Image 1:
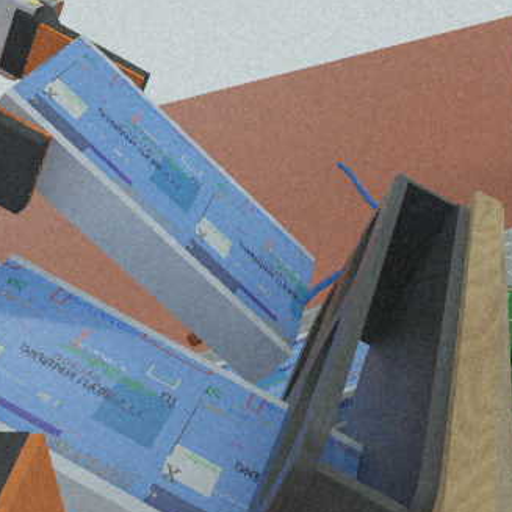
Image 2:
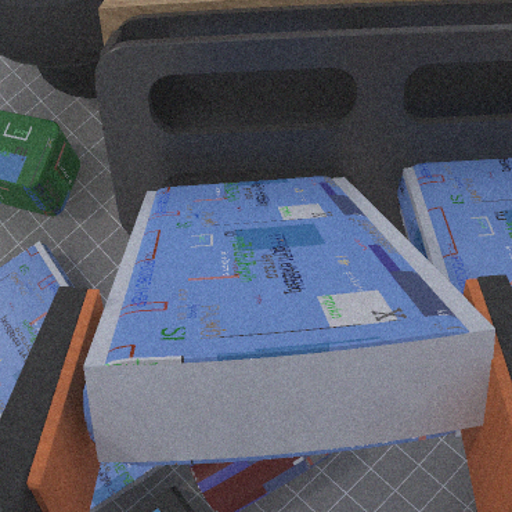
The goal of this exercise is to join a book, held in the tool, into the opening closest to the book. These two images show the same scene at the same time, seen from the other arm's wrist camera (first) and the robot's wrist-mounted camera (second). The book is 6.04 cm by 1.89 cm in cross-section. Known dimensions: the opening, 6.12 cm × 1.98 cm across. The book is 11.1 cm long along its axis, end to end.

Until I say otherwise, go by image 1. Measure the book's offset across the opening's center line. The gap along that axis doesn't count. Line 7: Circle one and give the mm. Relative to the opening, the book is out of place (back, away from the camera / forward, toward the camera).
Back, away from the camera, 1.7 mm

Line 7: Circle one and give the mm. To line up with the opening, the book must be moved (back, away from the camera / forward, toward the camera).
Forward, toward the camera, 1.7 mm

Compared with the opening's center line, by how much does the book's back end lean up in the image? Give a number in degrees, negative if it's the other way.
14

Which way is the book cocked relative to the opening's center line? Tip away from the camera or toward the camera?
away

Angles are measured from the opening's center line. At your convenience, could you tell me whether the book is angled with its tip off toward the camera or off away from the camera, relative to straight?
Away

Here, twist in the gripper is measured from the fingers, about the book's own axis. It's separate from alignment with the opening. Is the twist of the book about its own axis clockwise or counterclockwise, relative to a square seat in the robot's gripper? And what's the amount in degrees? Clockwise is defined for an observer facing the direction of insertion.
counterclockwise, 1°
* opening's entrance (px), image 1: (310, 341)
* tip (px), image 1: (285, 315)
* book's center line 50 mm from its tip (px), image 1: (176, 212)
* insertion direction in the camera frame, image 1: [0.88, 0.47, -0.06]
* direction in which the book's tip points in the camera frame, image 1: [0.70, 0.69, 0.20]
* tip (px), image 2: (246, 212)
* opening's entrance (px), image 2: (258, 197)
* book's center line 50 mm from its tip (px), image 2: (260, 268)
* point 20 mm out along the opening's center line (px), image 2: (257, 236)
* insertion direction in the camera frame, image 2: [0.09, -0.45, 0.89]
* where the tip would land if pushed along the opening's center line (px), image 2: (247, 191)
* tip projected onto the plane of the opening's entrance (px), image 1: (315, 331)

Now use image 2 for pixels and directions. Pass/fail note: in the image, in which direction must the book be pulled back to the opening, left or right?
Right
